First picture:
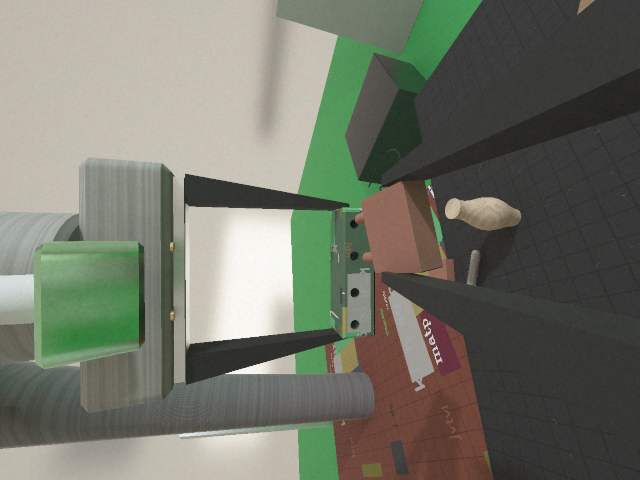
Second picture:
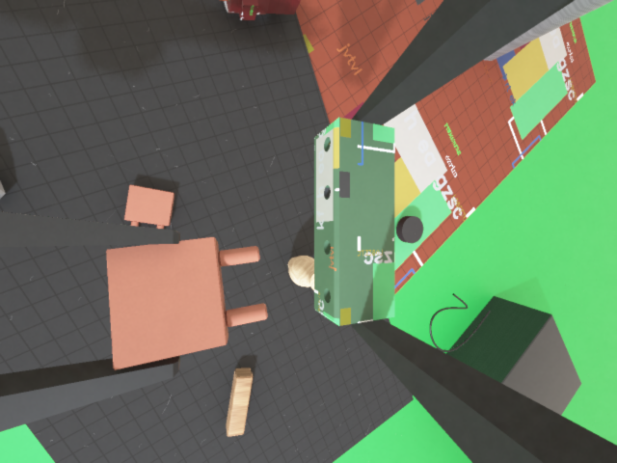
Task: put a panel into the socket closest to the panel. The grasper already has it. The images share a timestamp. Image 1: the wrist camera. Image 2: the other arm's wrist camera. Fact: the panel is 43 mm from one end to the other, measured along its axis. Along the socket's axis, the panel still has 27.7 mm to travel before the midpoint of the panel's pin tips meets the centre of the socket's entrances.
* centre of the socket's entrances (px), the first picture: x=354, y=240
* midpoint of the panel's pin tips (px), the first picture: x=362, y=238
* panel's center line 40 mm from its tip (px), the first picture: x=418, y=225
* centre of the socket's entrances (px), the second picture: x=327, y=271
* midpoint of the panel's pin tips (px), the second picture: x=262, y=281
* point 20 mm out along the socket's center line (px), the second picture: x=279, y=274
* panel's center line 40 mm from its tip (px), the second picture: x=127, y=304
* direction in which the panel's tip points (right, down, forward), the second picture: [0.96, -0.12, 0.27]
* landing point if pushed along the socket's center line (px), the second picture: x=334, y=276
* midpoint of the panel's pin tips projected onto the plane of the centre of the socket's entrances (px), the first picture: x=344, y=238

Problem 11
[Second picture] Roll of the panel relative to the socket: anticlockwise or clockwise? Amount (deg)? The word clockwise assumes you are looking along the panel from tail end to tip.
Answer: anticlockwise, 10 degrees

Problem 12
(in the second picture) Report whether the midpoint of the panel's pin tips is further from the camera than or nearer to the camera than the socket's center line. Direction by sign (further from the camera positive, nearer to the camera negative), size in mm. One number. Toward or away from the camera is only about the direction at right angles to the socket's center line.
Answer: -6.1

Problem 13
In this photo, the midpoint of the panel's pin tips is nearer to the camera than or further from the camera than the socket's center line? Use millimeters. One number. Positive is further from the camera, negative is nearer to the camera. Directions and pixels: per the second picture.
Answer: -6.1

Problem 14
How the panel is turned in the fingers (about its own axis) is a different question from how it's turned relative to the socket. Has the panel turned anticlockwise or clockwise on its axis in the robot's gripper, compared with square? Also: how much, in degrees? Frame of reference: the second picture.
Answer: anticlockwise, 9 degrees

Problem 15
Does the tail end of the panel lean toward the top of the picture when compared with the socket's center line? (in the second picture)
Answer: no

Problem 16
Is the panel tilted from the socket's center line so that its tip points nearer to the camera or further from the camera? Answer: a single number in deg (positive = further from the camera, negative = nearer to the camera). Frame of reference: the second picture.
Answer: -8

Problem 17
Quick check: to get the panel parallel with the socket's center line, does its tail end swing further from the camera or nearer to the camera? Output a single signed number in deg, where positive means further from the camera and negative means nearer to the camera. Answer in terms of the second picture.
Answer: -8
